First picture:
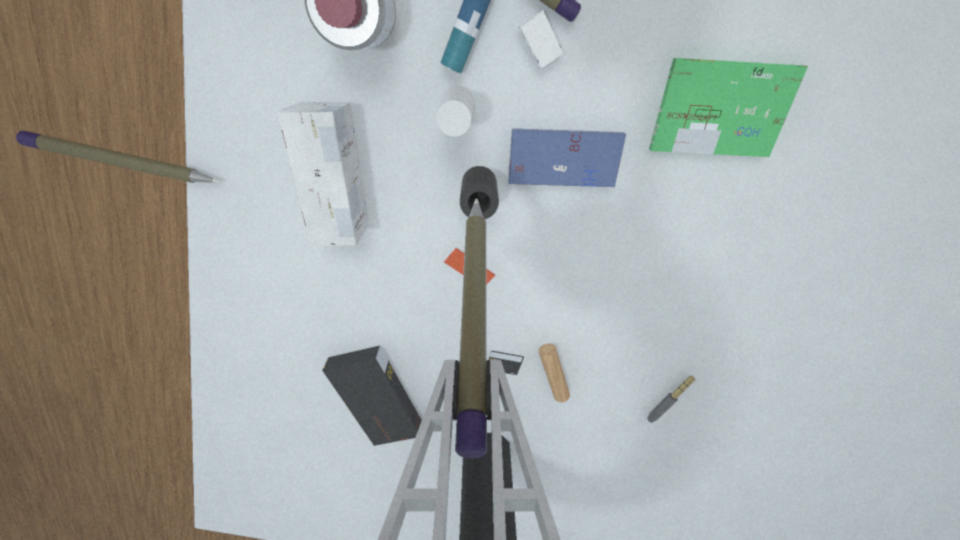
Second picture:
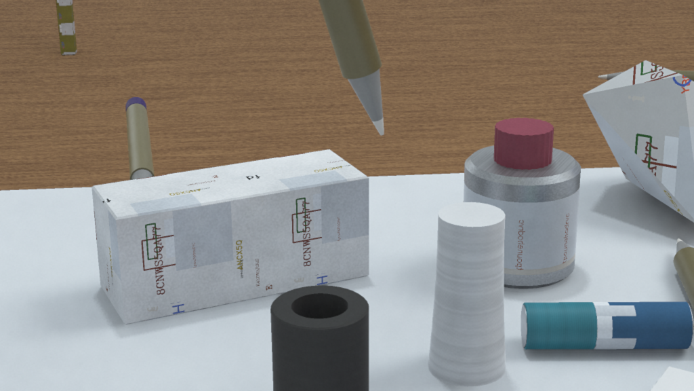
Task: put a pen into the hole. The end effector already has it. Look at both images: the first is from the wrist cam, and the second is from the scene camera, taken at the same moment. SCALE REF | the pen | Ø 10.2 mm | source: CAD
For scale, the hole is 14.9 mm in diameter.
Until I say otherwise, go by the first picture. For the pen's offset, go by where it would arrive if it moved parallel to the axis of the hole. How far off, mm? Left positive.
1.6 mm
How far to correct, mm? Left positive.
-1.6 mm
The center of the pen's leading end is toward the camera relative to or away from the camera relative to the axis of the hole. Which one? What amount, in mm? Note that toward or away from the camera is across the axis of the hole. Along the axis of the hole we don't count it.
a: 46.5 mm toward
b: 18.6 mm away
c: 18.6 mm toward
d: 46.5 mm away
c
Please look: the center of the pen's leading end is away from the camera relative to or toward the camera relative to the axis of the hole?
toward
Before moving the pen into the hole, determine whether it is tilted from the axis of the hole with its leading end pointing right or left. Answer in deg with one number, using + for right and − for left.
0
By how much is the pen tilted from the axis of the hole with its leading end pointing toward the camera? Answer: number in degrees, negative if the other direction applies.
17
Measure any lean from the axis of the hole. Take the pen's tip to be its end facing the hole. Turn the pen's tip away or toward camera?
away
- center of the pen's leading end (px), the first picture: [476, 199]
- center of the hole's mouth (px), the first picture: [479, 202]
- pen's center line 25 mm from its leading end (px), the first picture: [475, 232]
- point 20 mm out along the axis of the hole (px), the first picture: [479, 214]
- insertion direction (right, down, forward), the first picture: [0.00, -0.52, 0.86]
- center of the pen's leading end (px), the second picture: [382, 134]
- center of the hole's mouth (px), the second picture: [319, 305]
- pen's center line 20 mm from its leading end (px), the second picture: [360, 63]
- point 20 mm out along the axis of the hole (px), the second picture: [318, 234]
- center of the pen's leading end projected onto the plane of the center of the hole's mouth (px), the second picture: [381, 290]
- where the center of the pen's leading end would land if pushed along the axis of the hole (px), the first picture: [477, 174]
